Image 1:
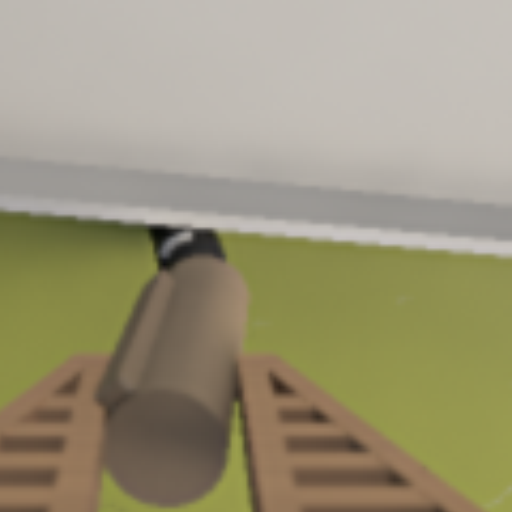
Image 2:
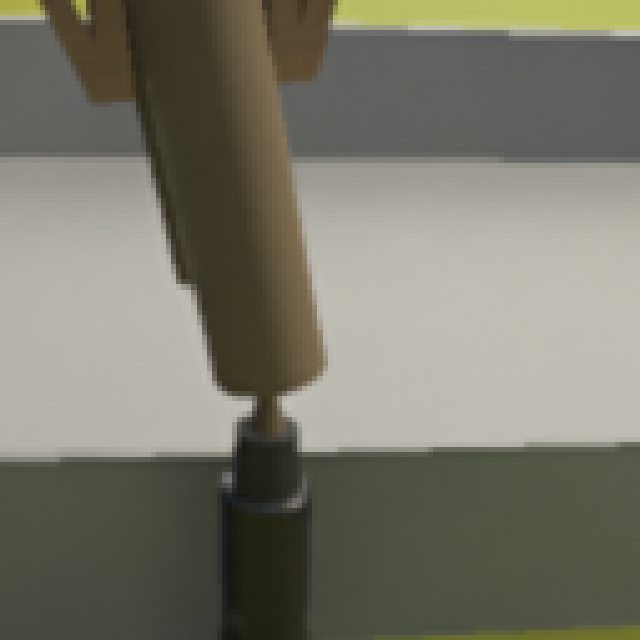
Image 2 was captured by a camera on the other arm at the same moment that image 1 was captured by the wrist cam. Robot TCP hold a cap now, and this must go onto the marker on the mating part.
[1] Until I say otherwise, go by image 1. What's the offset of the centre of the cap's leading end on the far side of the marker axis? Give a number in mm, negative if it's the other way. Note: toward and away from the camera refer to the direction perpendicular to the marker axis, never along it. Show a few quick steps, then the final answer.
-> Image 1: leading end at (204, 298), marker at (201, 290)
Image 2: leading end at (270, 372), marker at (267, 388)
Let g be the gap along the axis, d the offset away from image 1's camera, and s the offset to the right in image 1
s ≈ 0.0 mm
In image 1 it looks 1.3 mm out along the axis: 0.35 g + 0.94 d = 1.3
In image 2 it looks 1.9 mm out along the axis: 0.89 g - 0.4 d + 0.24 s = 1.9
Solving: g = 2.4 mm, d = 0.5 mm
Answer: 0.5

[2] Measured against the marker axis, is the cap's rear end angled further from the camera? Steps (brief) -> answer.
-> Leading end at (204, 298)
50 mm back along its center line: (167, 437)
If it were straight, that would be at (255, 452)
The difference has a component of 37.5 px nearer to the camera
At about 8.34 px/mm, that's 37.5 / 8.34 = 4.5 mm
Its rear end leans asin(4.5 / 50) = 5° that way, so its leading end points further from the camera
Answer: No
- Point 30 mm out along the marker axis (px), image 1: (226, 367)
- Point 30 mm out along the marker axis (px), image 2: (270, 138)
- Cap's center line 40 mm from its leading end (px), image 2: (200, 27)
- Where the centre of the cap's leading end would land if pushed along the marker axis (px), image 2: (269, 390)
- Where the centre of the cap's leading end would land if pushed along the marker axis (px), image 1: (202, 293)
